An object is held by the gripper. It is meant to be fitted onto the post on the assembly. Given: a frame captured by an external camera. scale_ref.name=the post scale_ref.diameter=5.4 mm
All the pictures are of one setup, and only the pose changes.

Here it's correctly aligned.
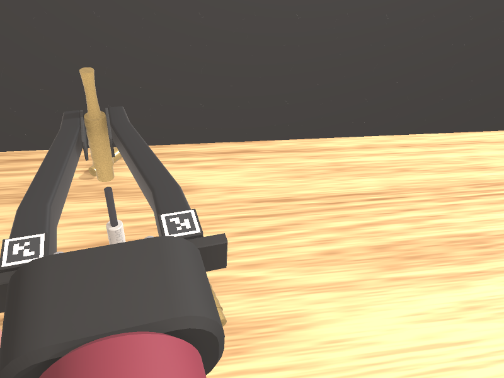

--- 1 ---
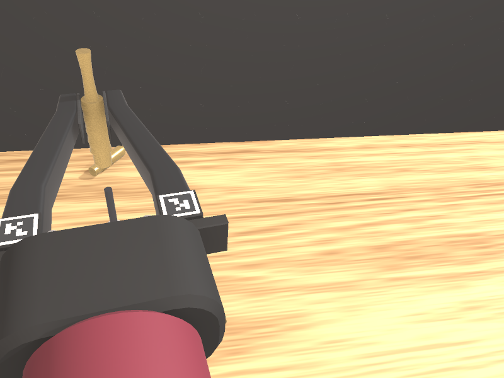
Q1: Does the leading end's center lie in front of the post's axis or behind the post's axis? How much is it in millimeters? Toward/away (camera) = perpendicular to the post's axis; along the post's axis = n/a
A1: 0 mm
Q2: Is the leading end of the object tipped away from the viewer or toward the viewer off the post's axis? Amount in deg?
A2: 0°
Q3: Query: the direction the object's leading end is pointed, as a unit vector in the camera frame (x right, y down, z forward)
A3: [-0.06, 0.77, 0.63]

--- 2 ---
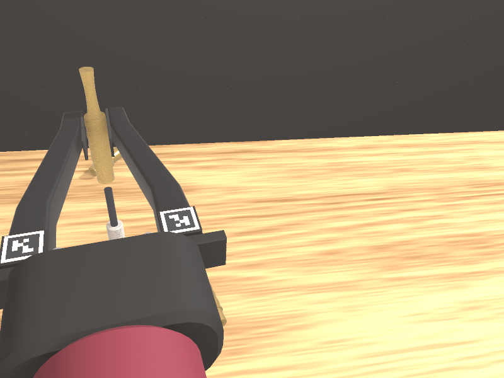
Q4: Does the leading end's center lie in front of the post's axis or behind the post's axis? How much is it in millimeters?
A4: in front, 2 mm
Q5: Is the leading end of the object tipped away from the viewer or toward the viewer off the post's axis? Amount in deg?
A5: toward, 3°
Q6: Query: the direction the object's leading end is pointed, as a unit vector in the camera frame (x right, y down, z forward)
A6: [-0.05, 0.81, 0.59]
